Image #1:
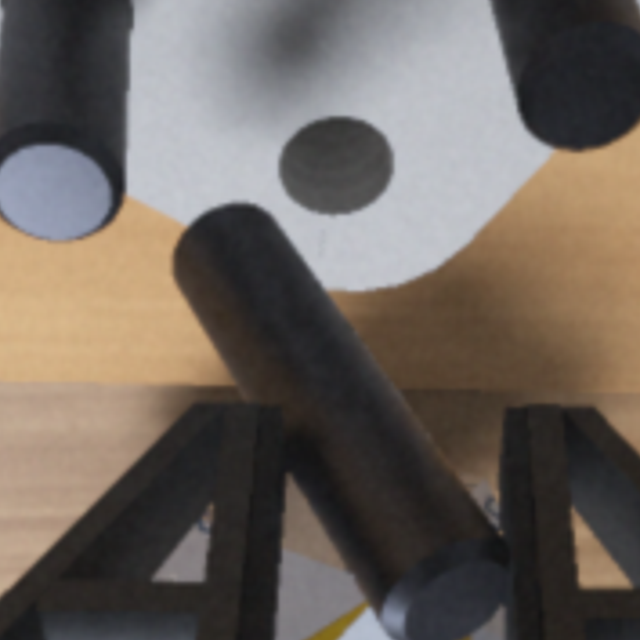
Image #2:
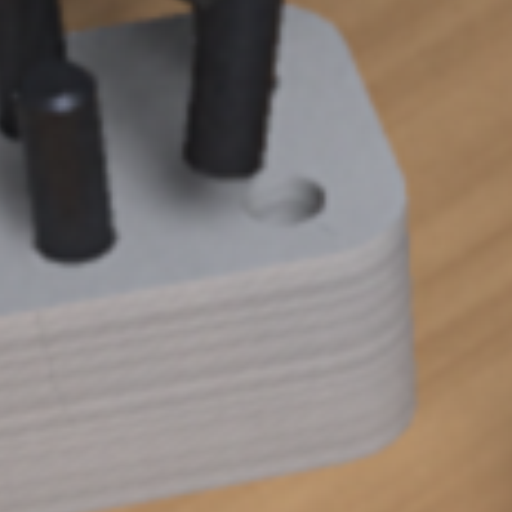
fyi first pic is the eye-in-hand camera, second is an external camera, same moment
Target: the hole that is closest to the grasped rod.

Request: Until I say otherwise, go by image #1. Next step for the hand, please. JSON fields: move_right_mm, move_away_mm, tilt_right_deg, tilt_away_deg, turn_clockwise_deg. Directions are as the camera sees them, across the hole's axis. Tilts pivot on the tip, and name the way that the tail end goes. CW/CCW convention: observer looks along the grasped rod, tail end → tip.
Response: {"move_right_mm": 7.7, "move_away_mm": 0.3, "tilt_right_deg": -20, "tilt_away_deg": 2, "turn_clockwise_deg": 0}
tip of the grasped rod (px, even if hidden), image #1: (223, 248)
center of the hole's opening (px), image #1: (336, 167)
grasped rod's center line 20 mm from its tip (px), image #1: (354, 449)
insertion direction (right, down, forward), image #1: [-0.08, -0.78, 0.62]
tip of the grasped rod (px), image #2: (222, 169)
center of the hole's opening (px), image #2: (284, 200)
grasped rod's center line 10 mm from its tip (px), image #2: (234, 62)
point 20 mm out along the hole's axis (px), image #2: (269, 15)
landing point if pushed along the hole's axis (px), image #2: (228, 240)
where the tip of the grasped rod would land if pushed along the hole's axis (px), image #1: (220, 171)
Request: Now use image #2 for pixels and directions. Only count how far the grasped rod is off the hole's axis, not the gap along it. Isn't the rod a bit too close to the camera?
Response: Yes
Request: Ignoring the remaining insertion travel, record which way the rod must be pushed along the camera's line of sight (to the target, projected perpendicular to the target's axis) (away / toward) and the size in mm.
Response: Away, 5.5 mm
